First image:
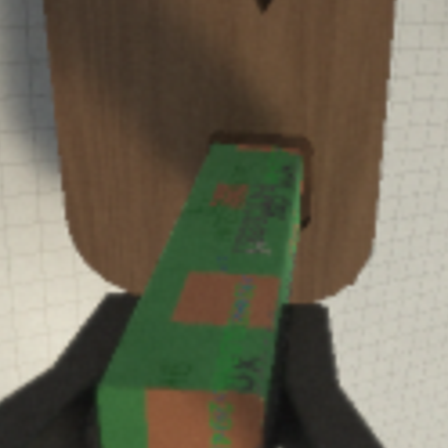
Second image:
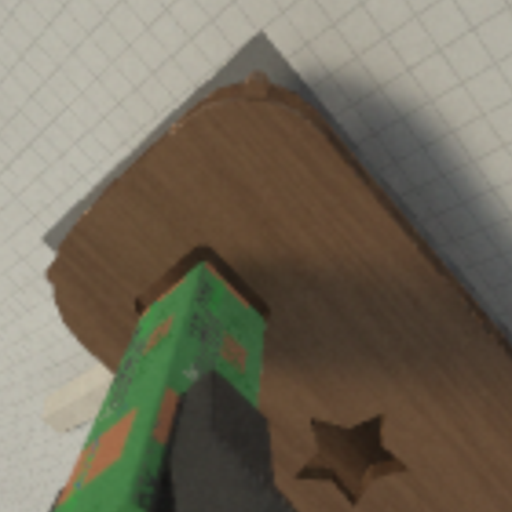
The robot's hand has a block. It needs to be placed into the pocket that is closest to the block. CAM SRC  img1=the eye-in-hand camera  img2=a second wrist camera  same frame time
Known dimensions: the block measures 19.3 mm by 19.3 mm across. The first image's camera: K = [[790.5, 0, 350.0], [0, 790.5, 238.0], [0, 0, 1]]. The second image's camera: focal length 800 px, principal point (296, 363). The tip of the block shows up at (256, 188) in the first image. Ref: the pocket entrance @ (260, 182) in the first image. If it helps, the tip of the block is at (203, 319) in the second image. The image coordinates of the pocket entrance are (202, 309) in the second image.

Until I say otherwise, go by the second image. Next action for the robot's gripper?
It's lined up and straight, so guide it straight in.
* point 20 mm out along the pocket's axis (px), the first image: (249, 220)
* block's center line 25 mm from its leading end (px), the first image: (241, 239)
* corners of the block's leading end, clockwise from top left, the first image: (210, 142), (302, 148), (299, 230), (211, 225)
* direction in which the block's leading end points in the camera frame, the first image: [0.00, -0.44, 0.90]
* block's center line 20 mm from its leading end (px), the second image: (192, 360)
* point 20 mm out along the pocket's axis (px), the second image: (191, 348)
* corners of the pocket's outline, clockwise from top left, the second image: (128, 304), (204, 238), (276, 314), (201, 374)
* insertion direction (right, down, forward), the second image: [0.00, -0.44, 0.90]
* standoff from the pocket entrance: 4.9 mm
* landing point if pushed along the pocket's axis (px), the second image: (206, 310)
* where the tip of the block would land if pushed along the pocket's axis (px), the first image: (258, 179)
